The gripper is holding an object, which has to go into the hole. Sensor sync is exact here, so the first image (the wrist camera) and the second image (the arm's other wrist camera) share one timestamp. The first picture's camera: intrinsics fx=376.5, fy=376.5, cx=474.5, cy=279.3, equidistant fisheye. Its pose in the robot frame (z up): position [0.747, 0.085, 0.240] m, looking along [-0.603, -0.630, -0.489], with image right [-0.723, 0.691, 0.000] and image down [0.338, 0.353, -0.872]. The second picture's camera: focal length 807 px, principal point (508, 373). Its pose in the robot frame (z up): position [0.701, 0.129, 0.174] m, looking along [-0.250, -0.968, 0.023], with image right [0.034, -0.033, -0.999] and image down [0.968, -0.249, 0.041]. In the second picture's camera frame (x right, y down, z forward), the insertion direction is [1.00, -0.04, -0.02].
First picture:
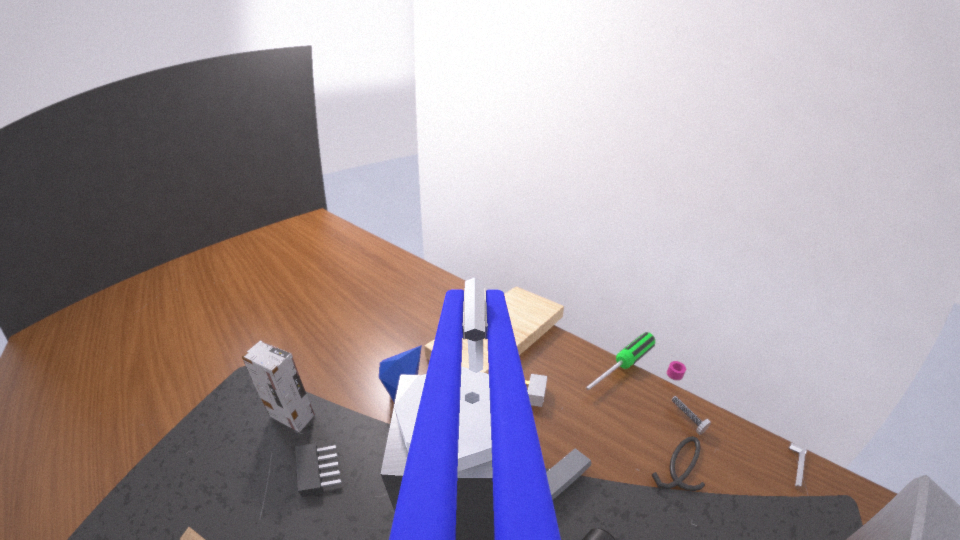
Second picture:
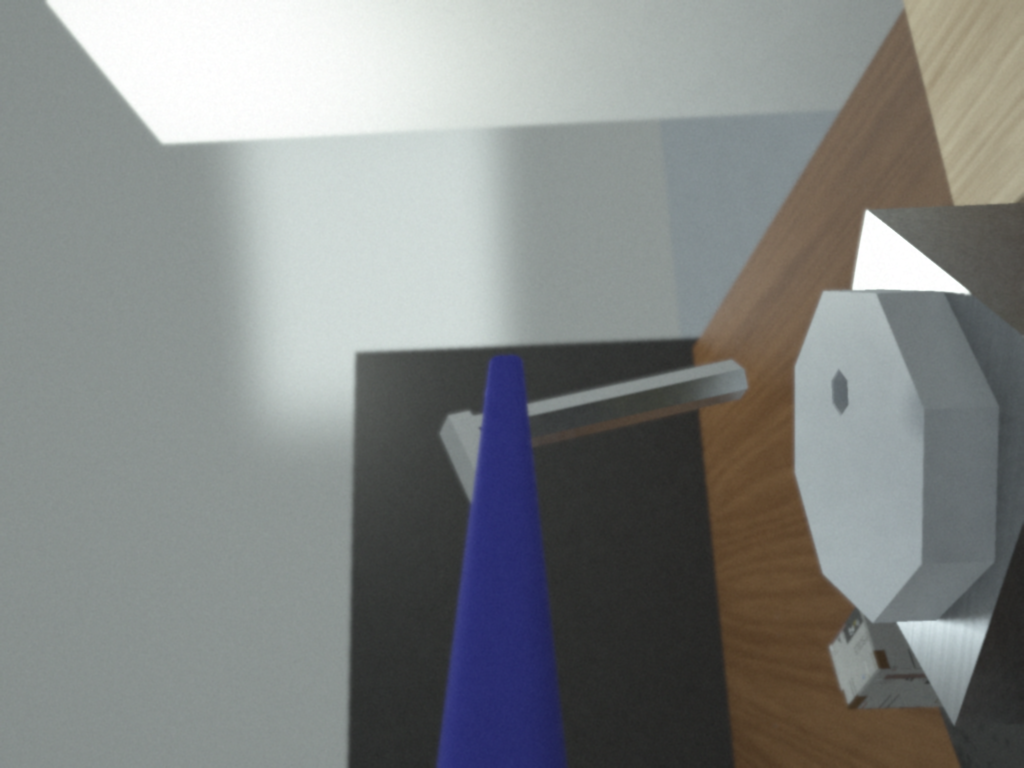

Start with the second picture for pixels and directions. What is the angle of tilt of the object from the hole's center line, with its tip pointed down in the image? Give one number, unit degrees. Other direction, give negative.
-10
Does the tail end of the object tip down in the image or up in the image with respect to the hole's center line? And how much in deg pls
Down, 10°
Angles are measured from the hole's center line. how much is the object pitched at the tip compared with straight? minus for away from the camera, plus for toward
-15°
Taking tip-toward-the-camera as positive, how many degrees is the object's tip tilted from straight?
-15 degrees
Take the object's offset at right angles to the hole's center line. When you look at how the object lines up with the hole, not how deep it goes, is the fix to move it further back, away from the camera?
No
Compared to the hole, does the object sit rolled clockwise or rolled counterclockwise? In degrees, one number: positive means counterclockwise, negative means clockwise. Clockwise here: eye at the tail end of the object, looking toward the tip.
0
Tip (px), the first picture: (476, 366)
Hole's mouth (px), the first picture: (472, 397)
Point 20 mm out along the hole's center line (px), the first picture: (471, 360)
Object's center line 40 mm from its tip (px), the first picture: (474, 299)
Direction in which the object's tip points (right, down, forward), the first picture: [0.01, 0.68, 0.73]
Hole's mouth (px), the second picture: (839, 392)
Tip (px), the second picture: (738, 378)
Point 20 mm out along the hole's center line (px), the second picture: (705, 397)
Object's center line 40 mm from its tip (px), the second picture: (487, 435)
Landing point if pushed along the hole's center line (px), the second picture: (834, 374)
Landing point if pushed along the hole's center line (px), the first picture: (476, 392)
